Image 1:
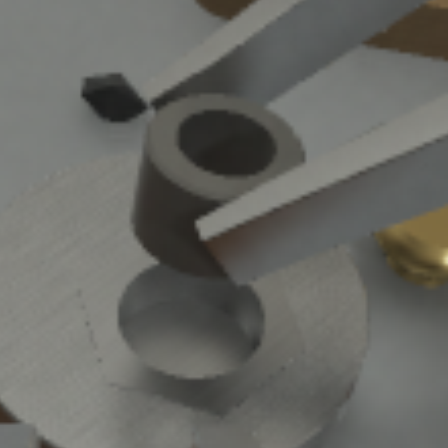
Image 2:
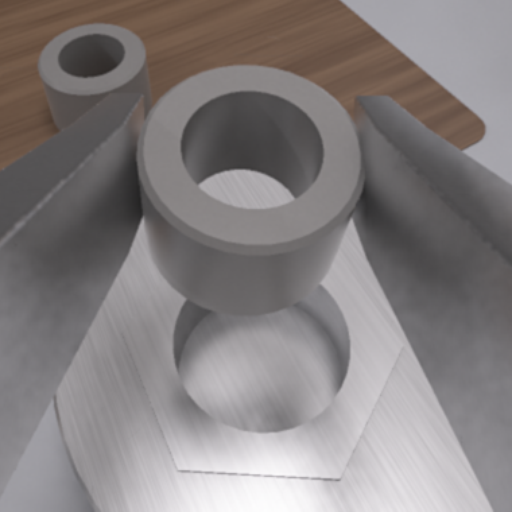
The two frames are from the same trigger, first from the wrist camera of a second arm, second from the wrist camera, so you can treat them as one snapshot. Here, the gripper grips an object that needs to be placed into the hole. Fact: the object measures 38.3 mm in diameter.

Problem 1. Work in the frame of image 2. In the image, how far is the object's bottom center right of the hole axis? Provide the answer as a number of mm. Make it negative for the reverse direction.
-4.7

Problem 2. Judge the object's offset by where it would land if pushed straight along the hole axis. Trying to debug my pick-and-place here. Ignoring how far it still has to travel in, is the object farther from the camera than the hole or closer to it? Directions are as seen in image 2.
Farther

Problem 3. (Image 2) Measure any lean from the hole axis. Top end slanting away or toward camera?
toward

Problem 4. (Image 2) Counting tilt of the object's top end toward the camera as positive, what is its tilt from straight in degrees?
5.6°

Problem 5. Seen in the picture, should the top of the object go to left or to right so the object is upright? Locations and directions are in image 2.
left

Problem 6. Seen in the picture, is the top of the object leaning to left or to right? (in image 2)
right
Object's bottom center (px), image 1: (205, 223)
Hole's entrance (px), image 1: (191, 316)
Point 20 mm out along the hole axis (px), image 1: (199, 273)
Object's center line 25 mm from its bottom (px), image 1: (225, 145)
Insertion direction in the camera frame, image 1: [-0.02, 0.50, 0.87]
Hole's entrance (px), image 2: (261, 338)
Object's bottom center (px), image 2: (242, 220)
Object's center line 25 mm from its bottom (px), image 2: (252, 148)
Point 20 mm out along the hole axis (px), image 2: (263, 299)
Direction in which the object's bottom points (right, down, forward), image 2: [-0.05, 0.62, 0.78]
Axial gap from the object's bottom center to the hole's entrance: 46.0 mm
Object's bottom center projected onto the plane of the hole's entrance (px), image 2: (242, 326)
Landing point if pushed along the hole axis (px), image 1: (186, 331)
